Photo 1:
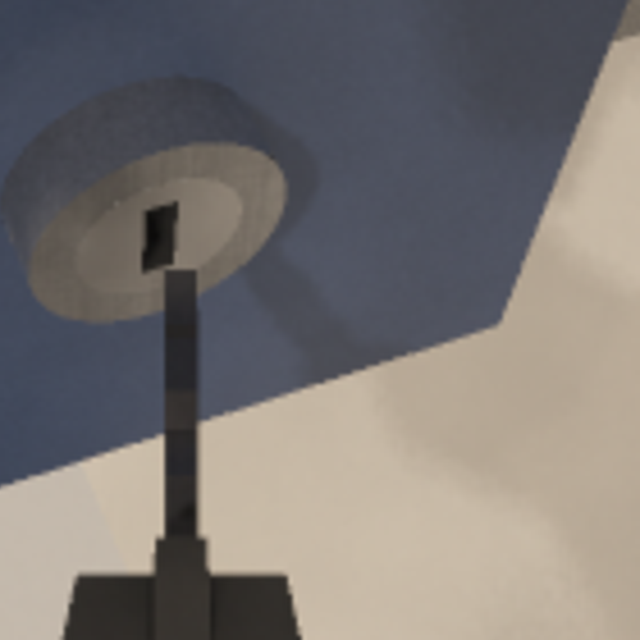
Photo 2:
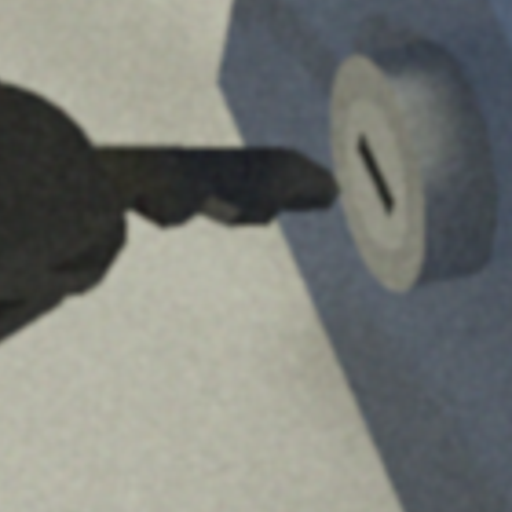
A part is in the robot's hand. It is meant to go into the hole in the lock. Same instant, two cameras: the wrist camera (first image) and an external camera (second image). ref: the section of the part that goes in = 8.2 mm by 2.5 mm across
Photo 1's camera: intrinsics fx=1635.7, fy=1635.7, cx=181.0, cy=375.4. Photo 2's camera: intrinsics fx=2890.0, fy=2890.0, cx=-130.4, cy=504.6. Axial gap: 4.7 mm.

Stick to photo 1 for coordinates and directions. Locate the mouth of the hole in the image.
[159, 237]

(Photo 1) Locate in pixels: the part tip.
[181, 279]

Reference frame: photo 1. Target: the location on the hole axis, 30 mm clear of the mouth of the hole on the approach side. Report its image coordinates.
[312, 560]

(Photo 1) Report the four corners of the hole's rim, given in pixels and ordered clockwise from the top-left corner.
[144, 210], [178, 200], [173, 263], [141, 273]

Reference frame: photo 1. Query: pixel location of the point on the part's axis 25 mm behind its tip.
[181, 569]

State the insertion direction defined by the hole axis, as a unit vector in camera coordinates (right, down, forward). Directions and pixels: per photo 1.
[-0.37, -0.81, 0.46]

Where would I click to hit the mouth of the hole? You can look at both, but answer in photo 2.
[376, 174]

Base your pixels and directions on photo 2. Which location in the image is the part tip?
[330, 190]

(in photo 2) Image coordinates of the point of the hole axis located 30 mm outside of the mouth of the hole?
[64, 243]

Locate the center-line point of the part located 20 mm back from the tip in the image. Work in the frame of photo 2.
[148, 188]

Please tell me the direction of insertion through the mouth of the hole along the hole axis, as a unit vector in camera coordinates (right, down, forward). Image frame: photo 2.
[0.96, -0.23, 0.15]

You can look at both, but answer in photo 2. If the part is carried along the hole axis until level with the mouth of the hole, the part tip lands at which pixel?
[378, 179]

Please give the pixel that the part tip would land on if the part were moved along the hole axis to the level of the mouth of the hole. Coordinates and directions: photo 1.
[159, 233]

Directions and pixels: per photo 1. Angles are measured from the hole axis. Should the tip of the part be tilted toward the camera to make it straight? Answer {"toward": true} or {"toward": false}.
{"toward": true}

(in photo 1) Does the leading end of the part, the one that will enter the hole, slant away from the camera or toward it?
away

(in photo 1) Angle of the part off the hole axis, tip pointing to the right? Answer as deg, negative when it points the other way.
20.3

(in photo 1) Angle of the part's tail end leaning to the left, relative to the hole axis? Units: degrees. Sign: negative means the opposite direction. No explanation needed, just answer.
20.3

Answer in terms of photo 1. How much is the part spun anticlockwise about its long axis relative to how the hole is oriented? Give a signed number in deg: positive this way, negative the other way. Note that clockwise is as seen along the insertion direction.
2.4

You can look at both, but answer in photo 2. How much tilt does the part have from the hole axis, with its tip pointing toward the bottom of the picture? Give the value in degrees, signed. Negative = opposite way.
10.5

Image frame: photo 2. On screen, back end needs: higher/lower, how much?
Lower, 10.5°

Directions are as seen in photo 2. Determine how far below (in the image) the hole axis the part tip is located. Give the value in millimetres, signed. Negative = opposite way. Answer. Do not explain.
1

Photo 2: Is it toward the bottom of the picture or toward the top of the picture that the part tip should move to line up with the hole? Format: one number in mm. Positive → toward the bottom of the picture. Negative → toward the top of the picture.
-1
